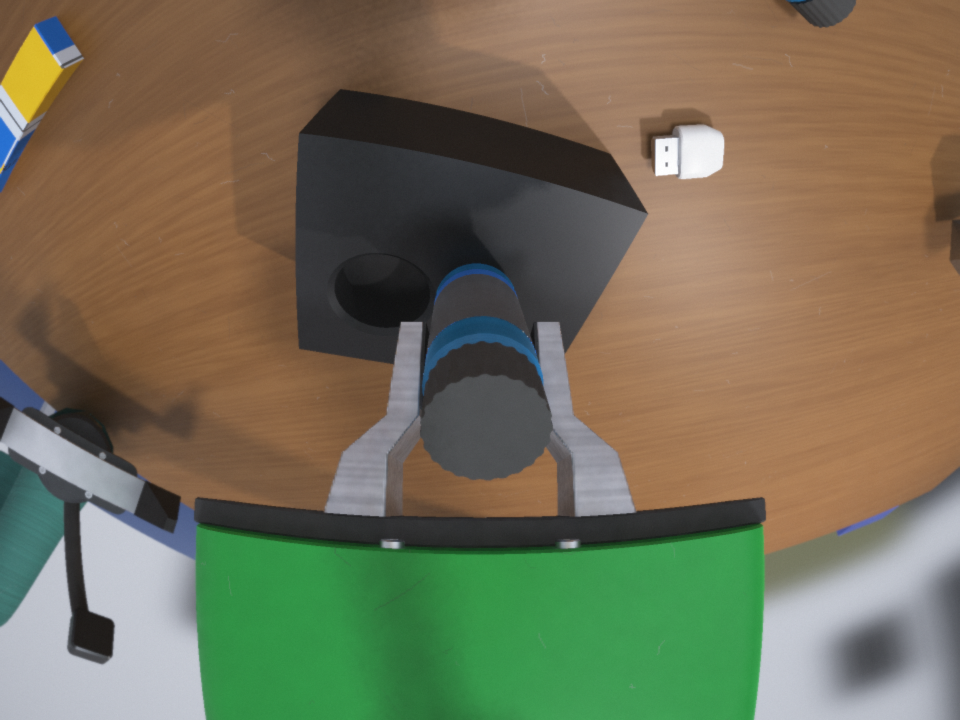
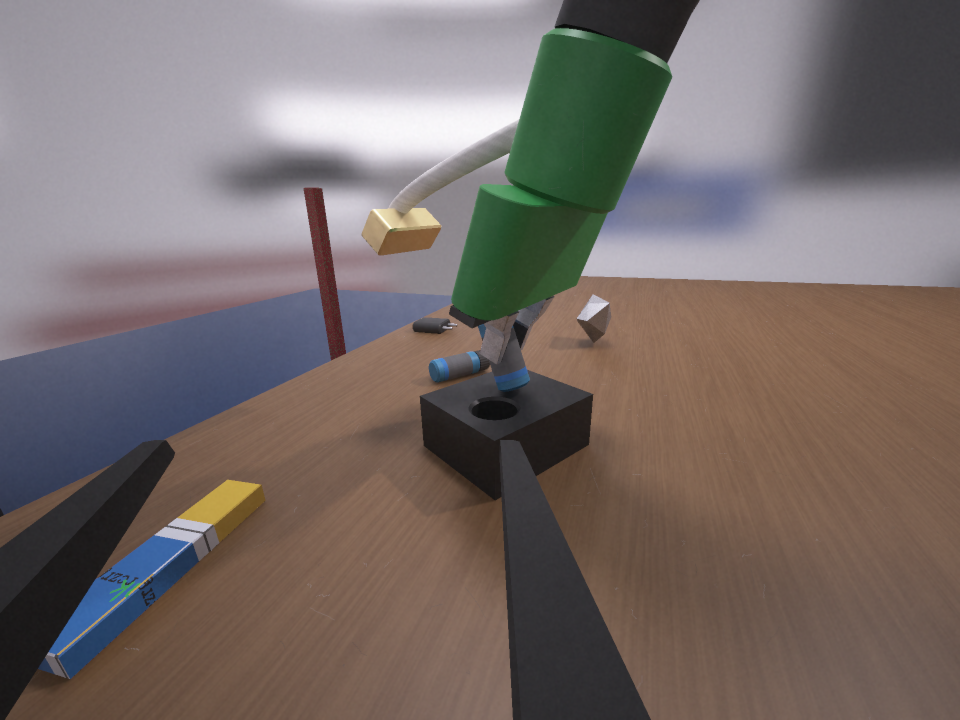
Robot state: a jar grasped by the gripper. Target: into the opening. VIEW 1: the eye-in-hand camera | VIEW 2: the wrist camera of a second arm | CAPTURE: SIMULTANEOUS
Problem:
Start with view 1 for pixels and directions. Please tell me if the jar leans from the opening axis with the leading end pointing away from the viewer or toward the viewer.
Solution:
away

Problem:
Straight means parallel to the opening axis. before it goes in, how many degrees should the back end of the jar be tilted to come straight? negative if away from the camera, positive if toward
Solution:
-22°

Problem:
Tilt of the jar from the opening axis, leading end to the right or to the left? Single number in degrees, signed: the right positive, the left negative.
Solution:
2

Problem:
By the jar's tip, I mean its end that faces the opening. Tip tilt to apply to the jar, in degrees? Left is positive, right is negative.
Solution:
+2°

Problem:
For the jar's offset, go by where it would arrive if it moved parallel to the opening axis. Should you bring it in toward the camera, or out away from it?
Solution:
Out away from it

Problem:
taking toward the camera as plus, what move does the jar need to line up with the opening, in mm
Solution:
-6.0 mm
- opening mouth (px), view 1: (380, 297)
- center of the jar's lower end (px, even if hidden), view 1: (475, 300)
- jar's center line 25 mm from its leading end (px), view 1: (478, 335)
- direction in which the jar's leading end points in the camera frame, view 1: [-0.04, -0.47, 0.88]
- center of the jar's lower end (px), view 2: (514, 386)
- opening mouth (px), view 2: (494, 407)
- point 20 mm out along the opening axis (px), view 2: (494, 380)
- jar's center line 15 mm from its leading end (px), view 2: (508, 367)
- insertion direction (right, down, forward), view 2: [0.02, 0.94, 0.34]
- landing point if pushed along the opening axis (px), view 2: (514, 391)
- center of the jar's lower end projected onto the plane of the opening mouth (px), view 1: (475, 292)

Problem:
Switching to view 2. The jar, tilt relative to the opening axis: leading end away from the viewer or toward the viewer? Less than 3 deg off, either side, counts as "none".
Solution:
toward

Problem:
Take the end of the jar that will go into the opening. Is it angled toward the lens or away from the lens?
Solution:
Toward the lens
